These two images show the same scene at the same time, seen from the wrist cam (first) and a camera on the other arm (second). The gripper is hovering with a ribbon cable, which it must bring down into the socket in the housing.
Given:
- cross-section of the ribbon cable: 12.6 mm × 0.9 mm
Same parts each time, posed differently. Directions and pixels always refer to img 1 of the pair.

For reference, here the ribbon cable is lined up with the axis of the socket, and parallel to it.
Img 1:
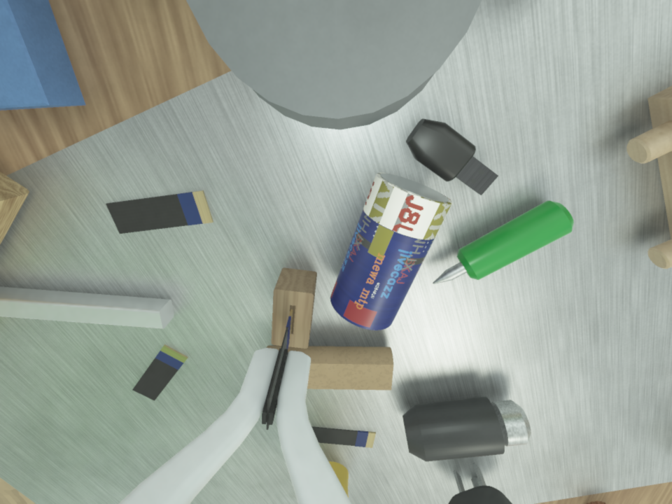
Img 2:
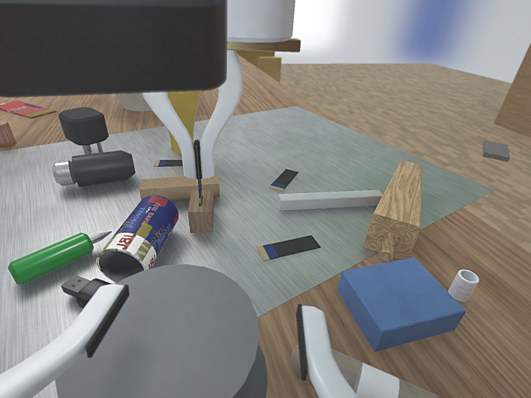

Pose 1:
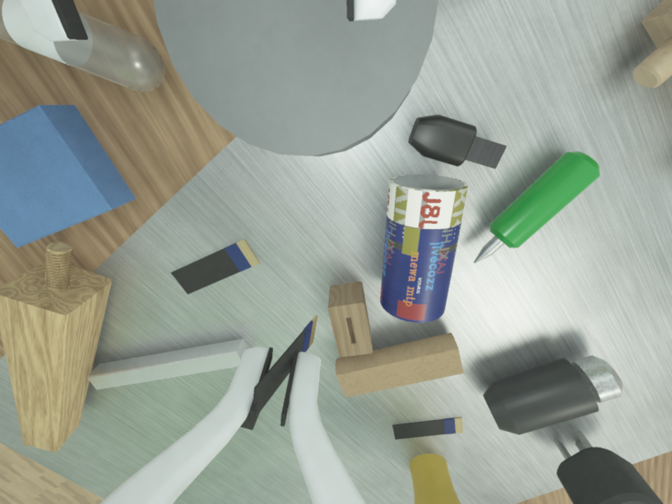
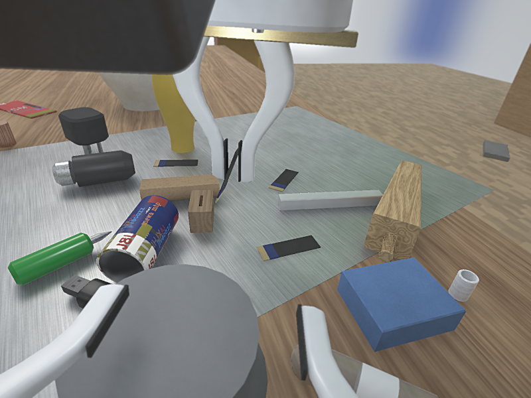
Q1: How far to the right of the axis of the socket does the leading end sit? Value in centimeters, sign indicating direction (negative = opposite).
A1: -1.46
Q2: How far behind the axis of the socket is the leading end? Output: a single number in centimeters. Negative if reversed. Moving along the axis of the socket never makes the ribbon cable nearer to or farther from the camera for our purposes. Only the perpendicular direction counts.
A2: -0.76
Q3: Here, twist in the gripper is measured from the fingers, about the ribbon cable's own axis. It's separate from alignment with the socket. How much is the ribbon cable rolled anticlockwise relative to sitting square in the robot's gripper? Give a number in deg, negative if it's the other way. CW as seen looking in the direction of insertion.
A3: -3

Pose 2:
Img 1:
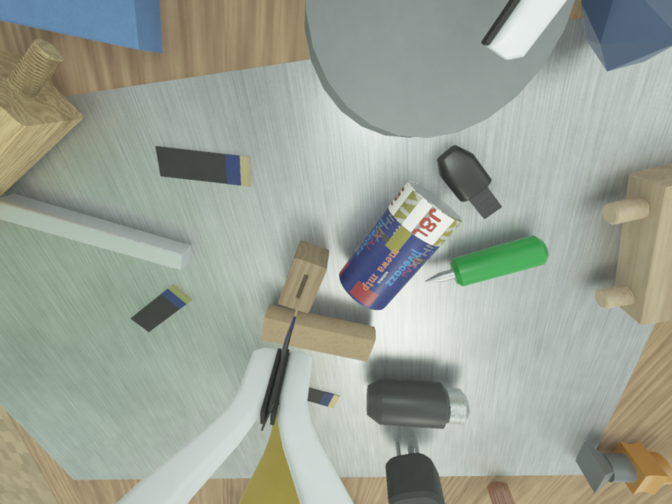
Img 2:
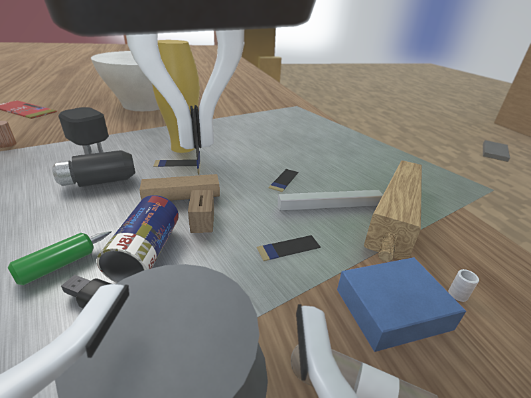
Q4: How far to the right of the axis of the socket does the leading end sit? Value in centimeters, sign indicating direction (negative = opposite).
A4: -0.03
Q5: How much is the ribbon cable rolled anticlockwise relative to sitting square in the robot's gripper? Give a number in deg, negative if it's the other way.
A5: -14
